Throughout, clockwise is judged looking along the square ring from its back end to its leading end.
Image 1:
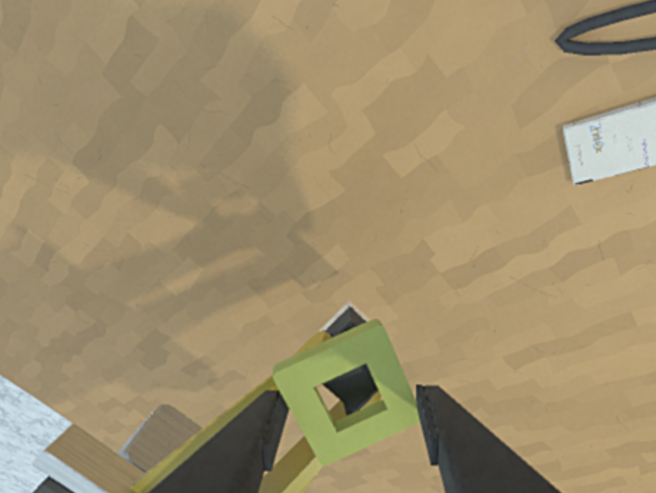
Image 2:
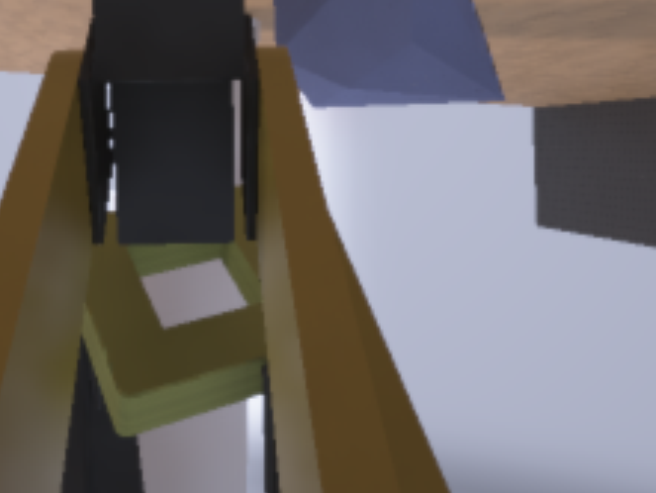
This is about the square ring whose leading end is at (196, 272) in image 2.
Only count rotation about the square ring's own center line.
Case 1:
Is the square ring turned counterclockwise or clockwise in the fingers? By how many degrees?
counterclockwise, 21°

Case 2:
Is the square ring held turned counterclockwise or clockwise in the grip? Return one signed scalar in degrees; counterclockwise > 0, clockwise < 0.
21
